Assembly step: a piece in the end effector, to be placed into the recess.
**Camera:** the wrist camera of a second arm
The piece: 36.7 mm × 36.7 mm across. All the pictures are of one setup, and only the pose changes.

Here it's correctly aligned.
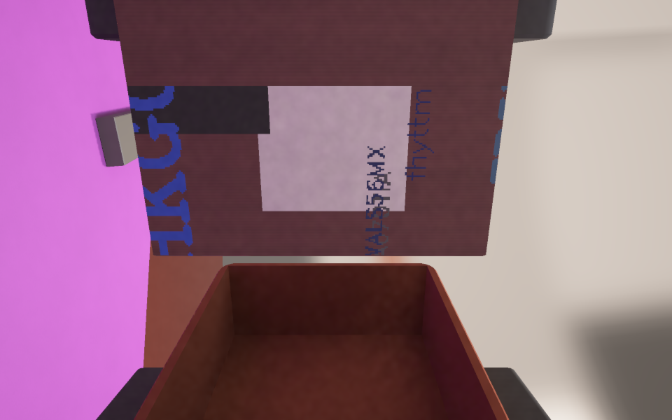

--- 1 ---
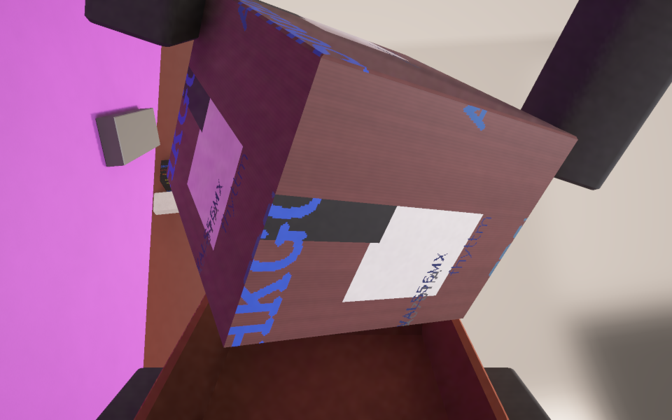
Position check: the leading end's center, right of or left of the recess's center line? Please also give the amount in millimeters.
2.6 mm left

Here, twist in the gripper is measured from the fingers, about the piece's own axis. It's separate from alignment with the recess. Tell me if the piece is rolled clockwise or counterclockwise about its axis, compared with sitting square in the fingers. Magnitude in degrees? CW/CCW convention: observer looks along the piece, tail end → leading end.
29° counterclockwise
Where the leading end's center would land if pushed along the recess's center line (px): (309, 324)
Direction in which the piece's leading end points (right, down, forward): [-0.35, 0.84, 0.41]

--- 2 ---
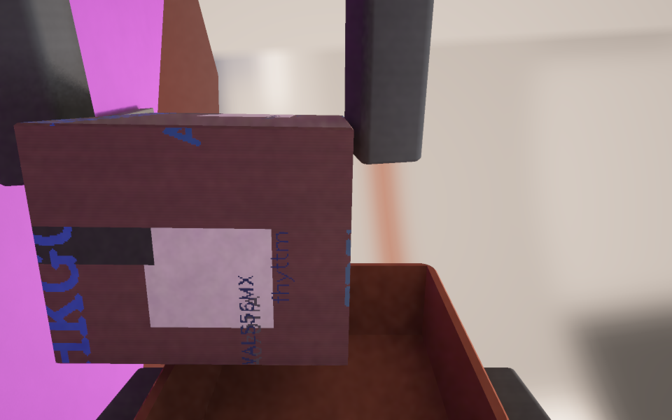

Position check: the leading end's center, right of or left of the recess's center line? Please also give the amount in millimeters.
14.8 mm left

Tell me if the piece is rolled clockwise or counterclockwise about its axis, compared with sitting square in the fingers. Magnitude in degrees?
11° clockwise
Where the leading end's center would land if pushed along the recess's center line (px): (236, 318)
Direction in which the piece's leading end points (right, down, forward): [-0.02, 0.97, 0.25]

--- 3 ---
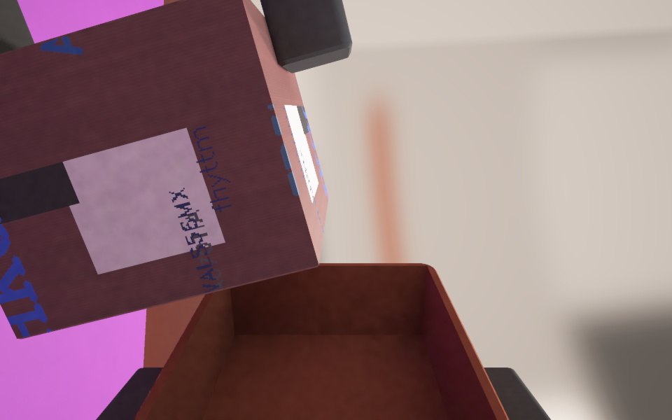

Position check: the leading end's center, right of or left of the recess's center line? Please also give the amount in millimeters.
17.4 mm left

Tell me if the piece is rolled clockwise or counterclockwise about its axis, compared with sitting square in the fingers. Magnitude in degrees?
0°
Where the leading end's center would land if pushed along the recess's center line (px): (220, 325)
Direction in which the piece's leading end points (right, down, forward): [0.25, 0.94, 0.22]
